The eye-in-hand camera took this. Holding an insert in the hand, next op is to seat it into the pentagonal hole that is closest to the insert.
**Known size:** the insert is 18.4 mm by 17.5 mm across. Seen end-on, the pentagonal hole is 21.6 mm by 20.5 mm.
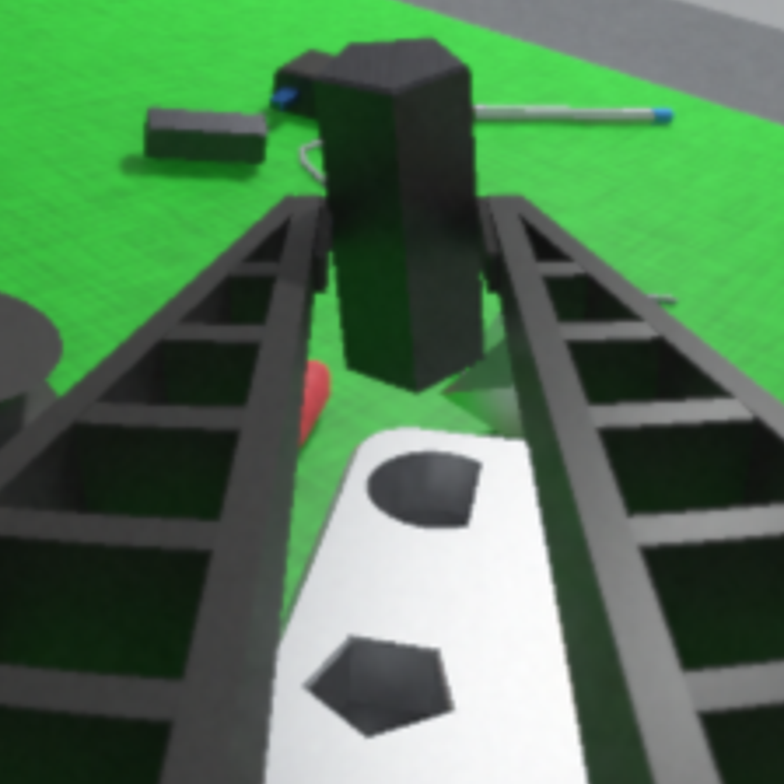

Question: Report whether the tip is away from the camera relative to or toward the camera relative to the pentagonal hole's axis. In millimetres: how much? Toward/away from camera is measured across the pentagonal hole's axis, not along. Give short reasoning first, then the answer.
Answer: Tip at (414, 355), pentagonal hole at (382, 683)
Gap along the axis ≈ 53.9 mm
Pushed straight in, it lands at (393, 649)
Its miss has a component of 34.1 px away from the camera
Scale that way ≈ 4.35 px/mm
Offset = 34.1 / 4.35 = 7.8 mm
Final answer: away, 7.8 mm
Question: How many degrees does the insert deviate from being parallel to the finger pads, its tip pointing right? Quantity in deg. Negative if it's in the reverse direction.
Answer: 4
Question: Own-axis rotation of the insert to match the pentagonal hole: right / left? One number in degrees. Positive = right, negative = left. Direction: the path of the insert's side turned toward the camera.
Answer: -11
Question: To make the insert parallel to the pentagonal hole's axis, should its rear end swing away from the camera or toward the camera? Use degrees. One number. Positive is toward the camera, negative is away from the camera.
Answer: -7
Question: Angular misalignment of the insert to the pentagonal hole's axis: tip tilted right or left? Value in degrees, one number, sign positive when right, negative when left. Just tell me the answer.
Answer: 7
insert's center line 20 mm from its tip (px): (404, 224)
